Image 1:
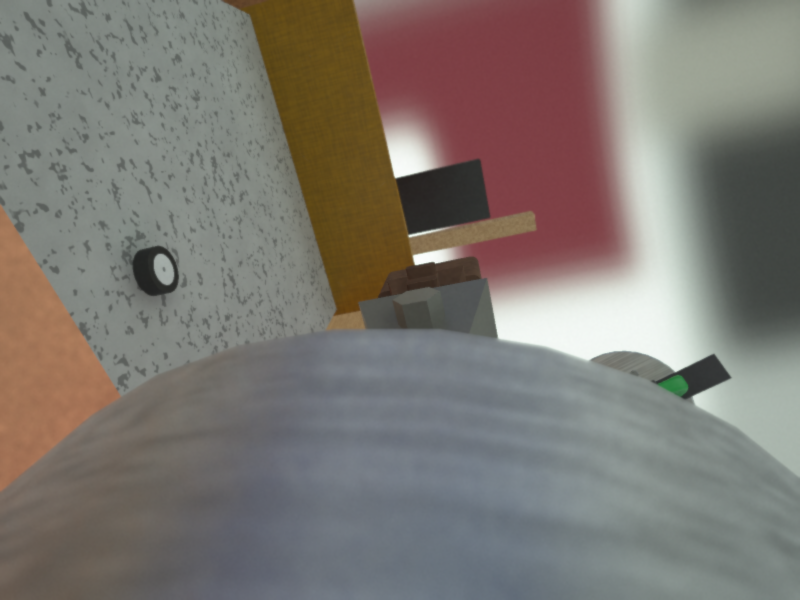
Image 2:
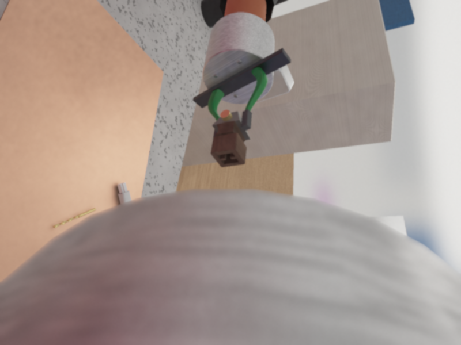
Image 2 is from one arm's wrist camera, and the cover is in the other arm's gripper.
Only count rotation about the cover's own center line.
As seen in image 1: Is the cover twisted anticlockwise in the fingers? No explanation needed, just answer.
Yes
